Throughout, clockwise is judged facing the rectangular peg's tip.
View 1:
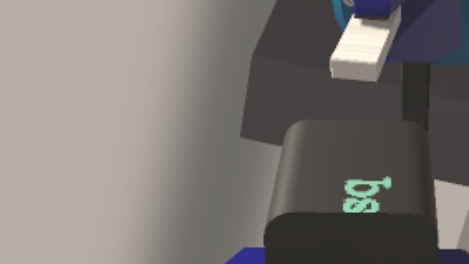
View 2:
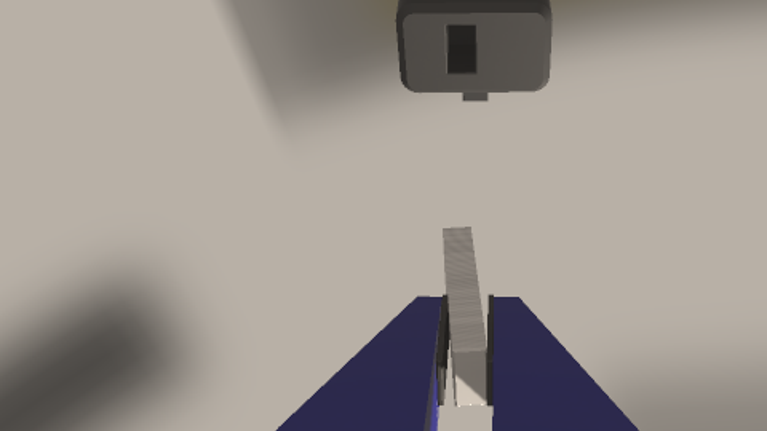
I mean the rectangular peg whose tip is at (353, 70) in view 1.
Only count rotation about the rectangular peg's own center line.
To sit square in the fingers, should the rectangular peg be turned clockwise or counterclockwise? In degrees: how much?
Counterclockwise, 1 degree
